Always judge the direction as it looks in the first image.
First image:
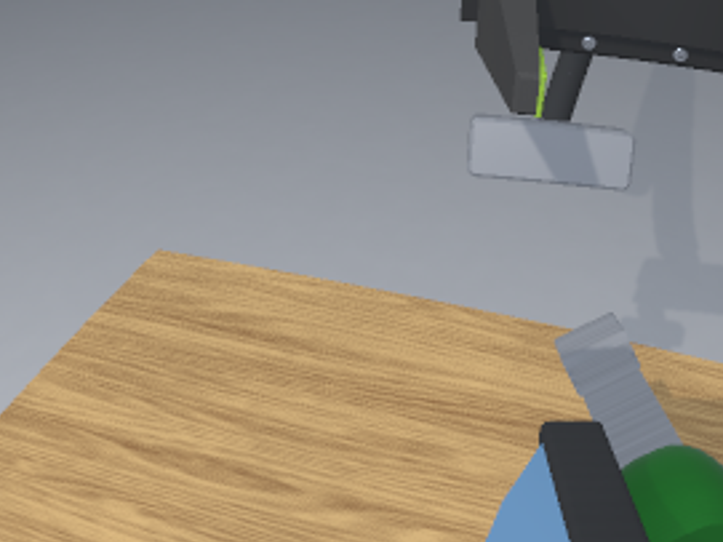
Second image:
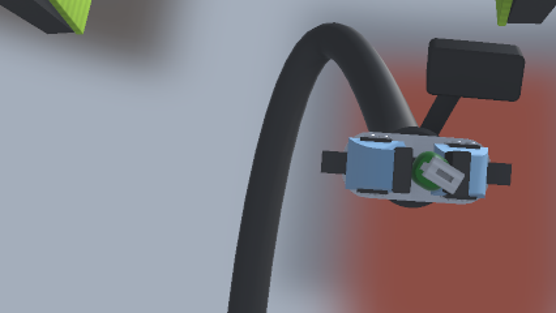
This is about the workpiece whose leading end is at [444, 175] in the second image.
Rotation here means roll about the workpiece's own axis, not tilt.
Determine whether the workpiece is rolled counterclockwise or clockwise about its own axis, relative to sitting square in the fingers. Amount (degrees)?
Counterclockwise, 28.0°

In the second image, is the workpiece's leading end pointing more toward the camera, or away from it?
Toward

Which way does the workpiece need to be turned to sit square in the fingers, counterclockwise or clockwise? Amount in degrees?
Clockwise, 28.0°
